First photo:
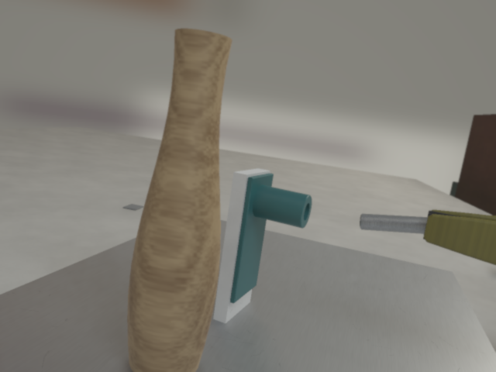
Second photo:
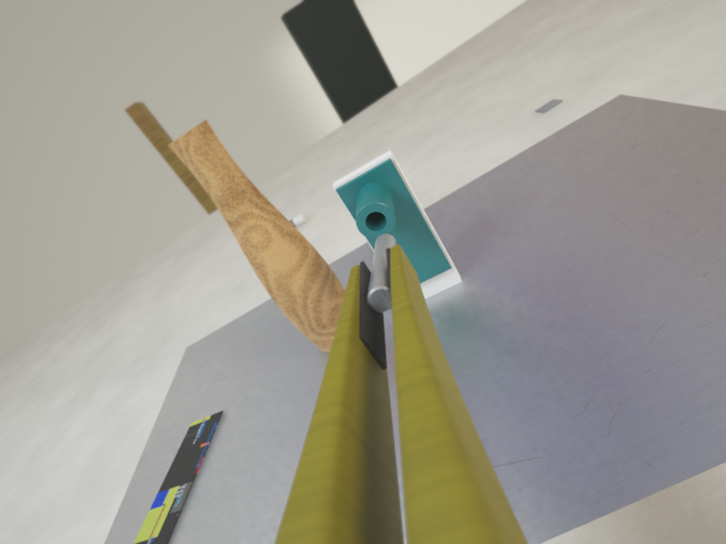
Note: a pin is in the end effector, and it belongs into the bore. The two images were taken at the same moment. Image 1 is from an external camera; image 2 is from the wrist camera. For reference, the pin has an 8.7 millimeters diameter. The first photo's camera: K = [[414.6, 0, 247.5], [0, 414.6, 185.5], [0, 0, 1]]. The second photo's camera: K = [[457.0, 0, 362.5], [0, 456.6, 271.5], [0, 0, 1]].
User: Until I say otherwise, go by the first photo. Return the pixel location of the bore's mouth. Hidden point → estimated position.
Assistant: (306, 211)

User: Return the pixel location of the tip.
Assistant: (360, 221)

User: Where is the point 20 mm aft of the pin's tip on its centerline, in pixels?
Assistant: (400, 223)

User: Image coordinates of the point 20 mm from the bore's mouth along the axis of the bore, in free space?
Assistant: (342, 220)

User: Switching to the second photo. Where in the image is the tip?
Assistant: (385, 243)

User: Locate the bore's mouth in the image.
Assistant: (376, 221)

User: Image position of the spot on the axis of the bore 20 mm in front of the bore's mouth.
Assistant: (377, 239)

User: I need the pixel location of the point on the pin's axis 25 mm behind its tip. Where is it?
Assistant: (384, 263)

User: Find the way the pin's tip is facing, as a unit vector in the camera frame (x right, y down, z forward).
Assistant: [0.07, -0.35, 0.93]

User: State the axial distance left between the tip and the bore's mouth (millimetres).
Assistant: 28.9

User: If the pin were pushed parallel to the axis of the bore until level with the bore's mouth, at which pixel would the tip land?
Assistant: (383, 216)

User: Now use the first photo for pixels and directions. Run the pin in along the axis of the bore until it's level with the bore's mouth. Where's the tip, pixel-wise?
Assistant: (309, 209)

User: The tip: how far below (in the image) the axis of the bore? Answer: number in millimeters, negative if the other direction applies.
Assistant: -1.4

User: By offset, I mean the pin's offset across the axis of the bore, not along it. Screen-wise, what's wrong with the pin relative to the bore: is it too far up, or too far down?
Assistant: It's too far up on the screen.

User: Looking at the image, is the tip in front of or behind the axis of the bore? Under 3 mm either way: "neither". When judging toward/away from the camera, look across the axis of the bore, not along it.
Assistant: behind

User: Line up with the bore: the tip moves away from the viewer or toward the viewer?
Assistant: toward

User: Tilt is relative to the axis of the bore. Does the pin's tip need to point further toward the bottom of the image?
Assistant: No
